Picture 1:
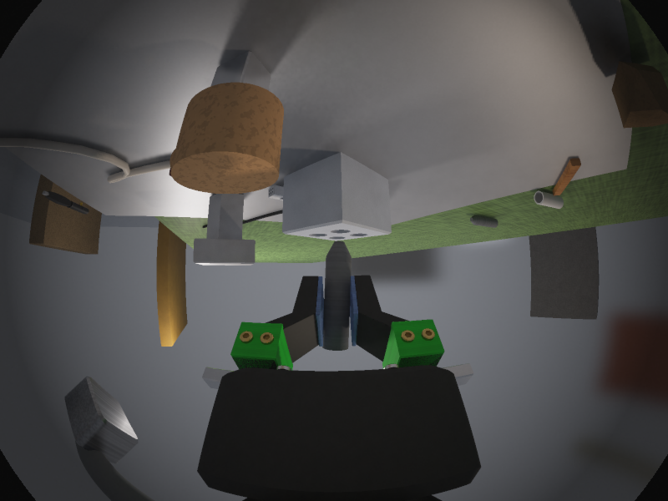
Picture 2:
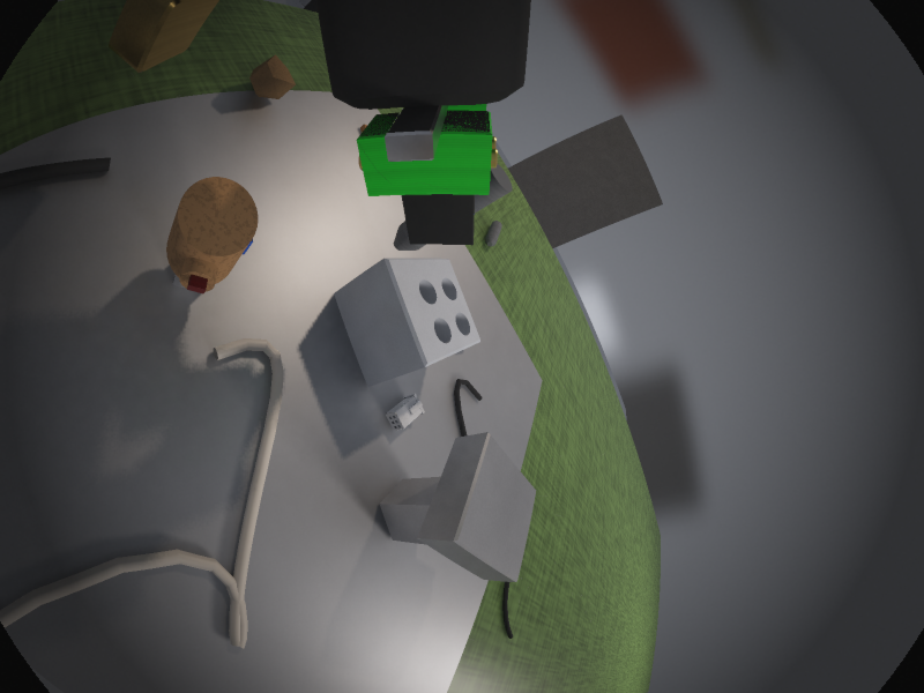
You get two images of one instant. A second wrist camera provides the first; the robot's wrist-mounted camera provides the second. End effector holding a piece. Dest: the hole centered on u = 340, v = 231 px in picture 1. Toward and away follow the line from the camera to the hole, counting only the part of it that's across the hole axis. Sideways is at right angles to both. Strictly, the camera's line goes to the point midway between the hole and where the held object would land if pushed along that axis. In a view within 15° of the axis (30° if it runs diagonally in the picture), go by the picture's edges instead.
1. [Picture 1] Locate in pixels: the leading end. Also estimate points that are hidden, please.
(339, 242)
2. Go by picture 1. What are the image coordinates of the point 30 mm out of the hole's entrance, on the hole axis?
(341, 276)
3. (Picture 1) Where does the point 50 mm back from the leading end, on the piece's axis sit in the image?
(335, 336)
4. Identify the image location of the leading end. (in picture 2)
(398, 245)
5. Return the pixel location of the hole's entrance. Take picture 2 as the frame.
(428, 291)
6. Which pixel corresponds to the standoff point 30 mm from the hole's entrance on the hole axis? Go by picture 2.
(476, 267)
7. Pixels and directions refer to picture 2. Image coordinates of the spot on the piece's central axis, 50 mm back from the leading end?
(487, 184)
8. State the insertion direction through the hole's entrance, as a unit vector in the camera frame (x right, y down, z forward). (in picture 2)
[-0.80, 0.28, 0.53]
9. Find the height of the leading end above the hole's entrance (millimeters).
11.2 mm
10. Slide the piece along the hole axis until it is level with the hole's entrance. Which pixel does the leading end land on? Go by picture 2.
(381, 256)
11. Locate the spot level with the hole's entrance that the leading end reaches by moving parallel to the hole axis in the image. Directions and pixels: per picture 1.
(338, 221)
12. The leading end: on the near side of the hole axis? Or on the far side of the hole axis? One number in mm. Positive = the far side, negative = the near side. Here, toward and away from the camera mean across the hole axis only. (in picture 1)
-32.6
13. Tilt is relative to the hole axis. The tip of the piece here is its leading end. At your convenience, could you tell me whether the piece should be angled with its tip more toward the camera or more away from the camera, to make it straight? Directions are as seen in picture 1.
Toward
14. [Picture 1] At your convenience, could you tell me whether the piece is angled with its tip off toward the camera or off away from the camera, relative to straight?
Away
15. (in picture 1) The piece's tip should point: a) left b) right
a
